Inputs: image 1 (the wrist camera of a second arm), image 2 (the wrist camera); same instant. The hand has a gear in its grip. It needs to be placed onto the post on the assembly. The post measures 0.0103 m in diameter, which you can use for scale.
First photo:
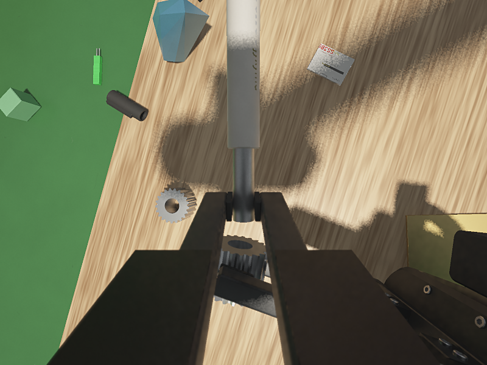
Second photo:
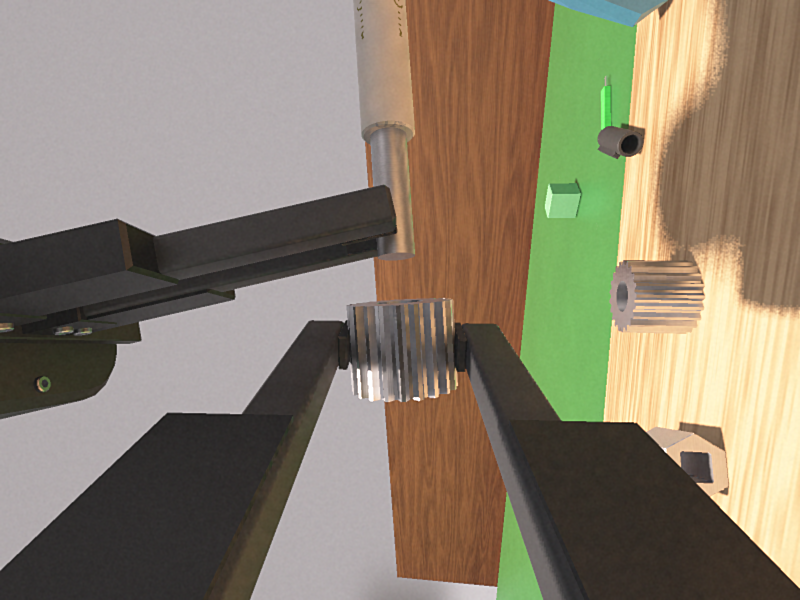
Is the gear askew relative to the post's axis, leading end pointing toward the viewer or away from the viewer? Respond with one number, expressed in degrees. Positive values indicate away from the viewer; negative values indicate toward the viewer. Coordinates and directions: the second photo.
-9
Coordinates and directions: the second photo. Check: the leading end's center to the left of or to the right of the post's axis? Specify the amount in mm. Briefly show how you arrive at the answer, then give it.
Leading end at (399, 301), post at (396, 256)
Gap along the axis ≈ 12.4 mm
Pushed straight on, it lands at (396, 257)
Its miss has a component of 0.2 px to the right
Scale that way ≈ 3.6 px/mm
Offset = 0.2 / 3.6 = 0.1 mm
Answer: Right, 0.1 mm
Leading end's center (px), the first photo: (240, 244)
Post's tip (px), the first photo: (243, 219)
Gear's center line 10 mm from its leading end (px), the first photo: (237, 263)
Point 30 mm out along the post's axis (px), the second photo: (403, 366)
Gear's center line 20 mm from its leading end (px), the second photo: (404, 373)
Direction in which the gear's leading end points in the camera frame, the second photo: [-0.06, -1.00, -0.05]
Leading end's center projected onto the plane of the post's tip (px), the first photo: (240, 219)
